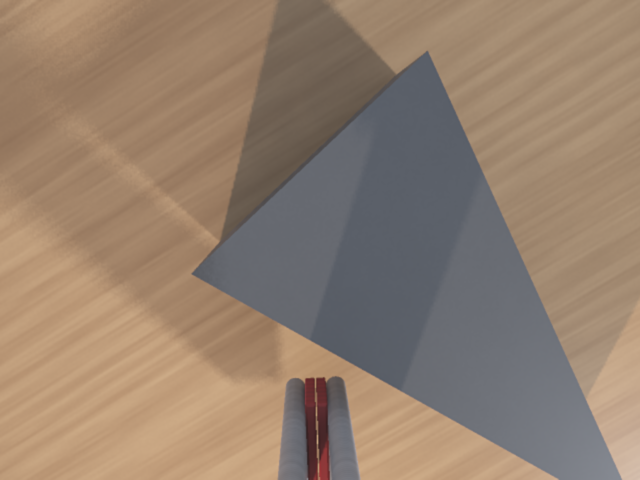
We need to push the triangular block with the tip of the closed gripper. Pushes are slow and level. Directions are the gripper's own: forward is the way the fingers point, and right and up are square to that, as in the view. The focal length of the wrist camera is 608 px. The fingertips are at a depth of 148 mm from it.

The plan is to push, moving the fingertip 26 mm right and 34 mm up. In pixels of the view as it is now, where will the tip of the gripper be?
(422, 281)

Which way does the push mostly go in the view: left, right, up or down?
up

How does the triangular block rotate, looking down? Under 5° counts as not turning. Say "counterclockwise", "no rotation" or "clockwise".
counterclockwise

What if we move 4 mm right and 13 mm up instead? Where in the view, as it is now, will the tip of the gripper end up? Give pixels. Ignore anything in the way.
(332, 369)

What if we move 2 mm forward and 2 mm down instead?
(316, 424)
